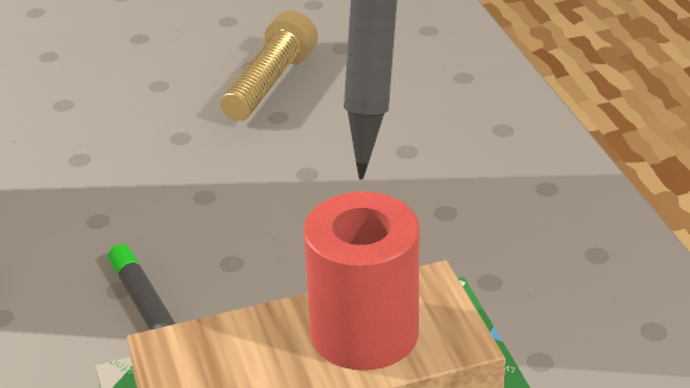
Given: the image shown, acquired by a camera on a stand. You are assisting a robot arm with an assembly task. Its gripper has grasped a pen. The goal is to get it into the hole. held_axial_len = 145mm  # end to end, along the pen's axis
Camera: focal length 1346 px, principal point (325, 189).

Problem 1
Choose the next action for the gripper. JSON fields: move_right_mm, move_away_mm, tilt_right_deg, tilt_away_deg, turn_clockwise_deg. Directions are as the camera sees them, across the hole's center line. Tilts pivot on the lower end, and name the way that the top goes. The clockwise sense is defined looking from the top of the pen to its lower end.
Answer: {"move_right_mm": -0.2, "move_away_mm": -1.6, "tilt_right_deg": -5, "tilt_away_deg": -19, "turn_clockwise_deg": 0}
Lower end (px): (361, 178)
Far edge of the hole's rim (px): (360, 207)
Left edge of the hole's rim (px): (332, 226)
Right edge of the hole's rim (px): (390, 225)
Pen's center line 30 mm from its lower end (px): (370, 47)
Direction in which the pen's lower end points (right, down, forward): [-0.06, 0.94, 0.33]
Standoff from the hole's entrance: 12.4 mm
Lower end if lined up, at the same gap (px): (360, 183)
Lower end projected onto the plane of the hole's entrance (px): (362, 221)
